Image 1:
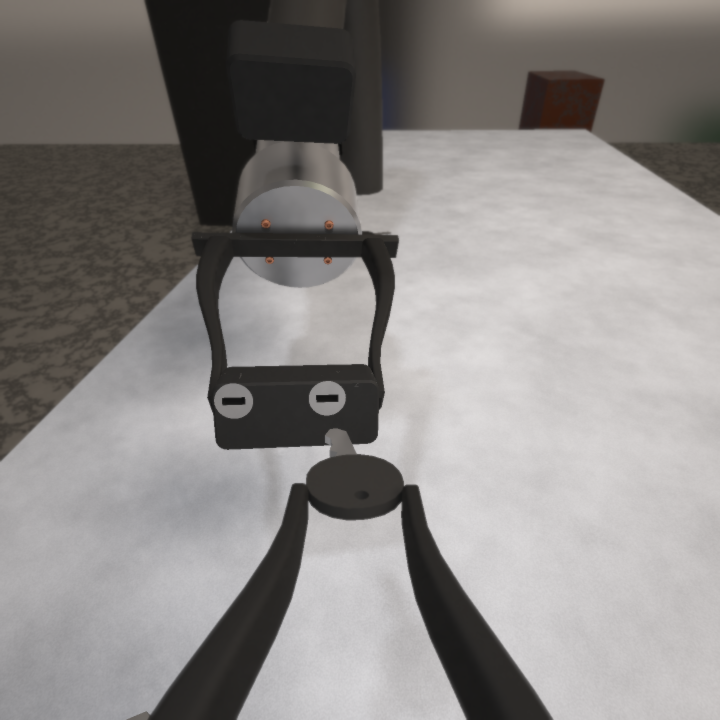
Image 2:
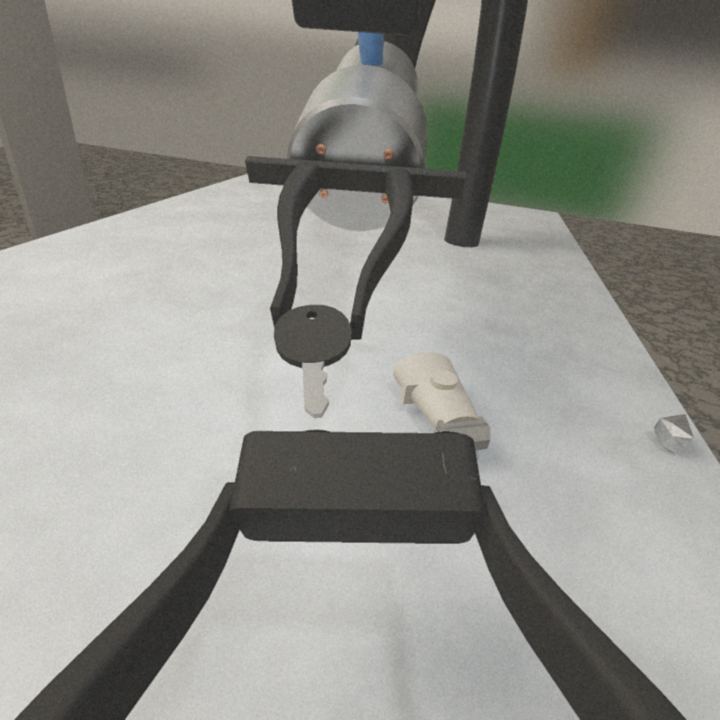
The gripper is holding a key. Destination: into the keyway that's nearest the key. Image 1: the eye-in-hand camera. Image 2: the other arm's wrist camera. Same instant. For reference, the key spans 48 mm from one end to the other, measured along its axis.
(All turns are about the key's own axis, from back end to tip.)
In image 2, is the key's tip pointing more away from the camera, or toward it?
Toward
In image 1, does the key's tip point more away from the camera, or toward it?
Away
